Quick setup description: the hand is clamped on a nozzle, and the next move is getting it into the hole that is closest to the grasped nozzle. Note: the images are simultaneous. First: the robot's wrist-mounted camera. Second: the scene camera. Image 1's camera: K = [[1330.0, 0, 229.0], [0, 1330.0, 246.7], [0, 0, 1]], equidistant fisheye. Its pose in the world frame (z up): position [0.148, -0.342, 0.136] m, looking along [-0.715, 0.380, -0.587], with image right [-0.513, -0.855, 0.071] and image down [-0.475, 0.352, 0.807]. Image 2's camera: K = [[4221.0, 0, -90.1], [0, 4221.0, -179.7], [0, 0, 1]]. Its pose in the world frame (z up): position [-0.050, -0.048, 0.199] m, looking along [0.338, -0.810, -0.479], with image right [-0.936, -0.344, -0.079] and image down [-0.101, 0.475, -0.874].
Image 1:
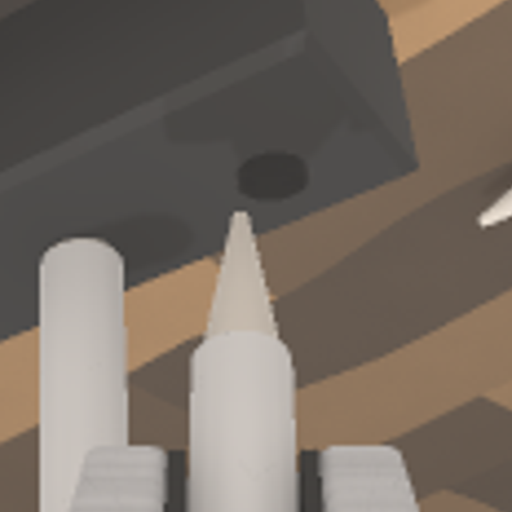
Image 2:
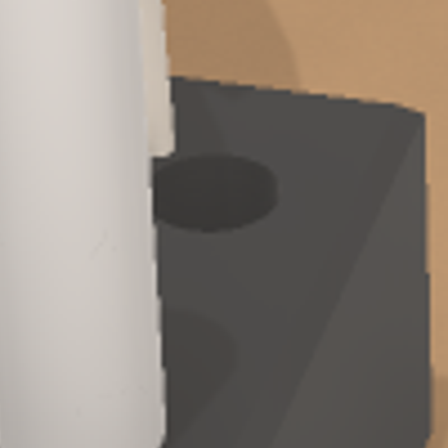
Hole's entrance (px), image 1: (272, 177)
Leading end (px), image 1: (240, 216)
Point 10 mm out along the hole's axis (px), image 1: (280, 240)
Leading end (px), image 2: (162, 150)
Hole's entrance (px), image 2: (212, 192)
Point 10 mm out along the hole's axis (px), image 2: (205, 73)
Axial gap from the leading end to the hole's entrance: 5.8 mm
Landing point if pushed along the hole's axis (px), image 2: (166, 219)
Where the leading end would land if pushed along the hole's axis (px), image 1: (237, 180)
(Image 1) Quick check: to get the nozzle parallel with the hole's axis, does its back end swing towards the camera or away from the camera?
Away
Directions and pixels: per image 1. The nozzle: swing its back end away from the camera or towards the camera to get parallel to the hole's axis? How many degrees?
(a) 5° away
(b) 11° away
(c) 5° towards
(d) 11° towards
b
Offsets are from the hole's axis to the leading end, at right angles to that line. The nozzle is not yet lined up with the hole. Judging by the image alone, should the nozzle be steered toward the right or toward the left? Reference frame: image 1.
Toward the right
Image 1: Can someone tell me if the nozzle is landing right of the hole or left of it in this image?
It's landing left of it.
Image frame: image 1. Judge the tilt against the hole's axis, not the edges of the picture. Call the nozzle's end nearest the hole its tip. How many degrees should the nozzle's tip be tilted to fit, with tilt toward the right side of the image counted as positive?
-3°
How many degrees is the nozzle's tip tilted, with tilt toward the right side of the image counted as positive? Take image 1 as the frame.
3°
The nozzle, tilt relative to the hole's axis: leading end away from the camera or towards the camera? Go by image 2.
Towards
